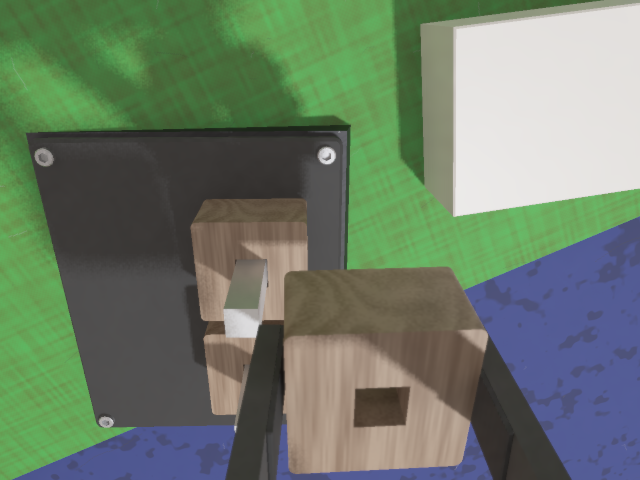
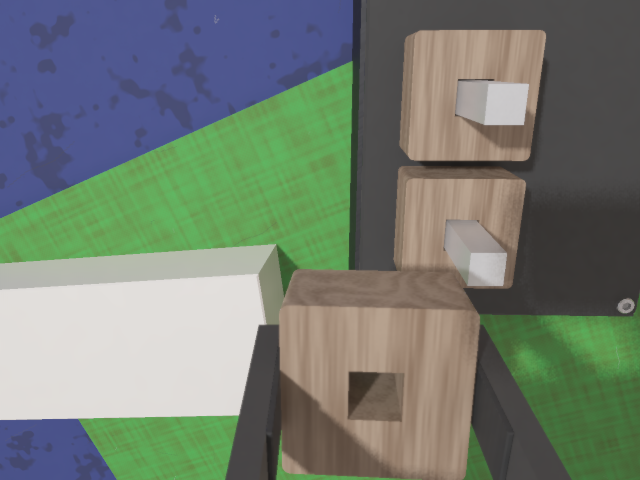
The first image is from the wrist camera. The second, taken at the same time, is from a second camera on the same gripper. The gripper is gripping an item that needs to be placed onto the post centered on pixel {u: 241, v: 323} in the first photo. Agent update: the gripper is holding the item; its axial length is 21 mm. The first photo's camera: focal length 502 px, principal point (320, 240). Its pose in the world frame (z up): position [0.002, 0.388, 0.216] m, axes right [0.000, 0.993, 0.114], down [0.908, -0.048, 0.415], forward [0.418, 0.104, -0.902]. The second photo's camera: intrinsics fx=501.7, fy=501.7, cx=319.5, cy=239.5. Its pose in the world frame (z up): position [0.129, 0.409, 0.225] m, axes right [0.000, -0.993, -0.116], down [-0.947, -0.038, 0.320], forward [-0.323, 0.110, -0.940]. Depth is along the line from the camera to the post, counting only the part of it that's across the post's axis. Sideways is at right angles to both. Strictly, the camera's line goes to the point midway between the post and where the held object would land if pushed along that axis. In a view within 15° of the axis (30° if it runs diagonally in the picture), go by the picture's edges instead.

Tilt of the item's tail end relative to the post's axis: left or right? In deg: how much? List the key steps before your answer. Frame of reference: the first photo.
Leading end at (365, 335)
20 mm back along its center line: (380, 402)
If it were straight, that would be at (376, 397)
The difference has a component of 3.9 px right
At about 5.21 px/mm, that's 3.9 / 5.21 = 0.7 mm
Its tail end leans asin(0.7 / 20) = 2° that way, so its leading end points left
=> right, 2 degrees

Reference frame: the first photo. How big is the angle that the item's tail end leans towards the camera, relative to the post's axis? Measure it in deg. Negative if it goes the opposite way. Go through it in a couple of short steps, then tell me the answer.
If it were straight, the item would be seen about 36° from end-on
It's seen about 40° from end-on
Its tail end leans 40 - 36 = 4° farther from the camera, so its leading end points closer to the camera
=> -4

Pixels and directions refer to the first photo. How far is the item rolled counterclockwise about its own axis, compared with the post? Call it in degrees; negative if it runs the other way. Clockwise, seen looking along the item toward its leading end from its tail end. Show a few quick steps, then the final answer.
Across its leading end, its midline runs from (286, 338) to (443, 332)
Matched to the post, that would run from (286, 338) to (443, 332)
So it's rolled about 0°
=> 0

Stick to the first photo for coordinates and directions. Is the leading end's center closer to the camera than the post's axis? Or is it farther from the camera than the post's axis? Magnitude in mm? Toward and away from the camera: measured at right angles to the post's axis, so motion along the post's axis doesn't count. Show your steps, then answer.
The first photo: leading end at (365, 335), post at (241, 323)
The second photo: leading end at (371, 344), post at (487, 269)
Let g be the gap along the axis, d the offset away from the first photo's camera, and s the offset to the right in the first photo
s ≈ 30.6 mm
In the first photo it looks -2.3 mm out along the axis: 0.57 g + 0.81 d - 0.16 s = -2.3
In the second photo it looks -0.6 mm out along the axis: 0.46 g - 0.67 d - 0.59 s = -0.6
Solving: g = 21.0 mm, d = -11.6 mm
=> closer, 11.6 mm

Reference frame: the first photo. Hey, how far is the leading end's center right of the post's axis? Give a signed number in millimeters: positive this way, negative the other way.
30.6
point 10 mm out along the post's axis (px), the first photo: (237, 345)
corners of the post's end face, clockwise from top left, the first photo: (223, 309), (257, 308), (259, 337), (225, 337)
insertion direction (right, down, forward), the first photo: [-0.03, -0.42, 0.91]
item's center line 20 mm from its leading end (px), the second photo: (375, 393)
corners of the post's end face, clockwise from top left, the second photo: (470, 252), (507, 253), (502, 286), (467, 285)
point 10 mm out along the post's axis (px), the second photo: (499, 285)
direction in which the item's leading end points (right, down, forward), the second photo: [0.06, -0.26, 0.96]
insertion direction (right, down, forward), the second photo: [0.03, -0.32, 0.95]
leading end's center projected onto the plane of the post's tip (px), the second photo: (365, 304)
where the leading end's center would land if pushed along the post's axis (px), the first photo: (357, 288)
